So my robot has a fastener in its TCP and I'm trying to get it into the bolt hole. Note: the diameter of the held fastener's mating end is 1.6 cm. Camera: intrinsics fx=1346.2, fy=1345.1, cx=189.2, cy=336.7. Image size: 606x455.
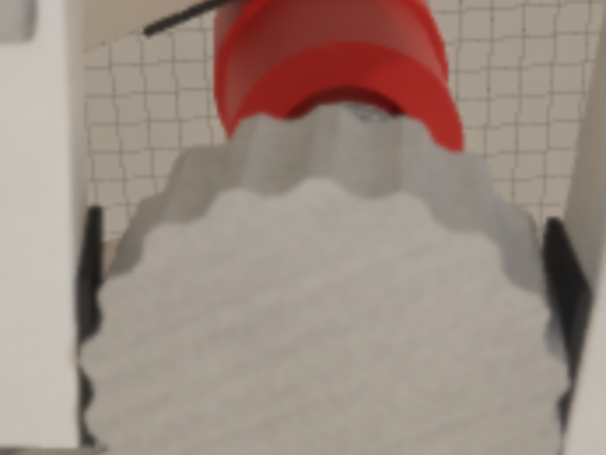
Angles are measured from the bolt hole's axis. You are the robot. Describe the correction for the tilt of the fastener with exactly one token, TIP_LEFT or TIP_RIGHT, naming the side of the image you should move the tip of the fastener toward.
TIP_LEFT

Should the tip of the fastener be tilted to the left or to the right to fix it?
The tip should be tilted to the left.

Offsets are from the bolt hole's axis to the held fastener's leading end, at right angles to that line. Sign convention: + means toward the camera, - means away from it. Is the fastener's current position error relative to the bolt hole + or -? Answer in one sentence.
The error is +.

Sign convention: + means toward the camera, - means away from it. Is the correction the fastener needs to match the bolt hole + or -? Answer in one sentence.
The correction is -.

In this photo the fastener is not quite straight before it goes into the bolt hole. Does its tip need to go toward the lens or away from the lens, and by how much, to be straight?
Toward the lens, 2°

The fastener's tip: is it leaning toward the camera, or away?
away

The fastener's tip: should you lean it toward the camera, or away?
toward
